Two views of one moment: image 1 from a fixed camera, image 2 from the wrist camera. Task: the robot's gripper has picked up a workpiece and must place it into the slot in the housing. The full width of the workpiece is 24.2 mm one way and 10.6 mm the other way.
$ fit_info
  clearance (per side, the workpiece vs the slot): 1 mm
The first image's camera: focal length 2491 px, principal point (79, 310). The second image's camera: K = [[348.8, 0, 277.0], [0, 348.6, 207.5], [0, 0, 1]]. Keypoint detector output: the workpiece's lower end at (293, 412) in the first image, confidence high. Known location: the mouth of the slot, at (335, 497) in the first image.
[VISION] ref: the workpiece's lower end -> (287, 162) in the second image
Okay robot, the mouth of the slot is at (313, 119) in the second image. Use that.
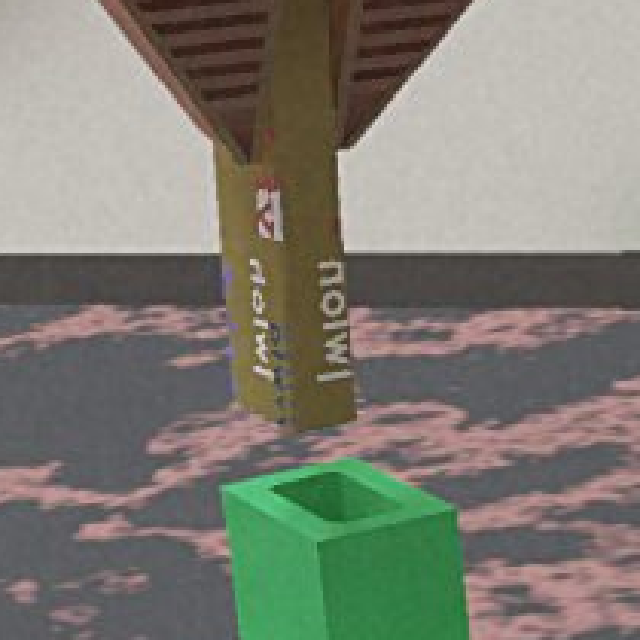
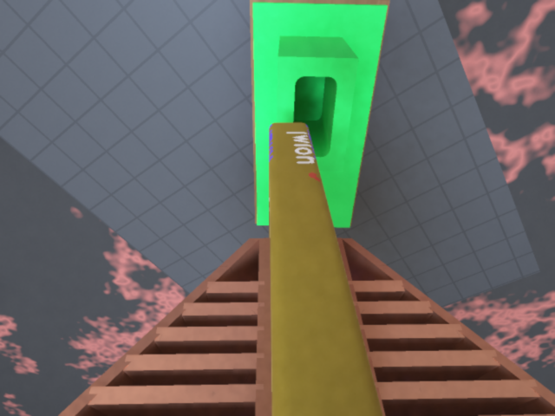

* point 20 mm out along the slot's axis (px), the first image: (320, 371)
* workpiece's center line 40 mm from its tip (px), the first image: (273, 146)
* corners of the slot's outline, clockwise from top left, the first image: (264, 487), (336, 470), (410, 507), (333, 525)
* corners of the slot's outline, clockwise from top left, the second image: (295, 76), (338, 77), (329, 157), (291, 156)
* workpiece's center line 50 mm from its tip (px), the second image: (301, 297)
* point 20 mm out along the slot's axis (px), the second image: (318, 146)
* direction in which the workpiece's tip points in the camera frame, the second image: [-0.03, -0.57, 0.82]
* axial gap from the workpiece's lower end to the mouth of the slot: 16.7 mm
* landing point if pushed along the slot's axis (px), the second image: (287, 138)
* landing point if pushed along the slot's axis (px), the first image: (306, 518)
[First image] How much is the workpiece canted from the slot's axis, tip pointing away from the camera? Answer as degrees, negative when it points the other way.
-1
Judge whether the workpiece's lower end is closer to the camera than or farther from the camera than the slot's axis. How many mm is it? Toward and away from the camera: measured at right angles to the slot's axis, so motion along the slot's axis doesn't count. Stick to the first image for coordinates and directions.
closer, 9.4 mm
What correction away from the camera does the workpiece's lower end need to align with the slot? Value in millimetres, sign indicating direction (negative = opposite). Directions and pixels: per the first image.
9.4
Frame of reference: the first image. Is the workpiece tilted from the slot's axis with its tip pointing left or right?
left
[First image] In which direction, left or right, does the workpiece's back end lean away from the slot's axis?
right
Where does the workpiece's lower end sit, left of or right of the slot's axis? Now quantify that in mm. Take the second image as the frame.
left, 8.8 mm
